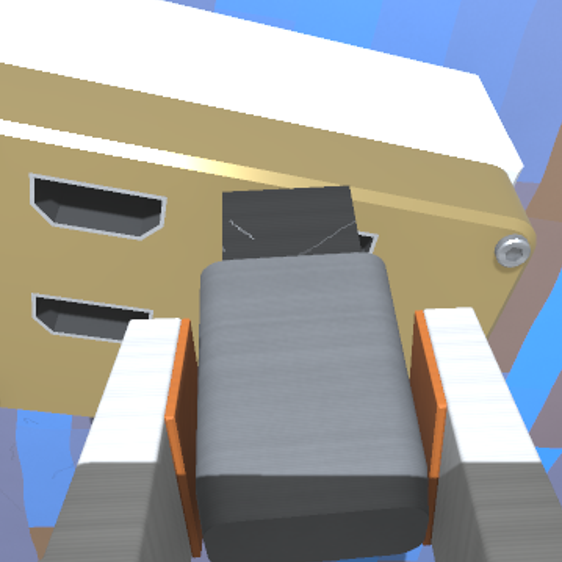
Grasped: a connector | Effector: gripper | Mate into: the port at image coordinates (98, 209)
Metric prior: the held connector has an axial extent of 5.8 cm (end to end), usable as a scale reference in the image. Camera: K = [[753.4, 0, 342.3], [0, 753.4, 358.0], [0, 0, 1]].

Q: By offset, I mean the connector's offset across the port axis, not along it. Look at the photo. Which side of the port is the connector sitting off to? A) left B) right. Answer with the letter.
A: B

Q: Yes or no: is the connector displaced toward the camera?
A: Yes

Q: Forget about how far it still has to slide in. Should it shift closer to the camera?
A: No

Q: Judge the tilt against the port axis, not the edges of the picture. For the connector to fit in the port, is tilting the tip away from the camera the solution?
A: Yes

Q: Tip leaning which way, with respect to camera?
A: Toward the camera.

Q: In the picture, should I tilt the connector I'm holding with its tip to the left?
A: No

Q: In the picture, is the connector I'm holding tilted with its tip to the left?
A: Yes

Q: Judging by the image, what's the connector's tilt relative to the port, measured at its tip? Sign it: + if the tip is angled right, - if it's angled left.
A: -3°

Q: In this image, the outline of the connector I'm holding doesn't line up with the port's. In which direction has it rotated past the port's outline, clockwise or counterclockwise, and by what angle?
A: Counterclockwise, 14°.

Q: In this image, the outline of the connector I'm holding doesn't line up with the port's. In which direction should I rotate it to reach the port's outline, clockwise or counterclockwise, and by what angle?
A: Clockwise, 14°.

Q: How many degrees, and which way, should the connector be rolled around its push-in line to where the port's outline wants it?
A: 14° clockwise.
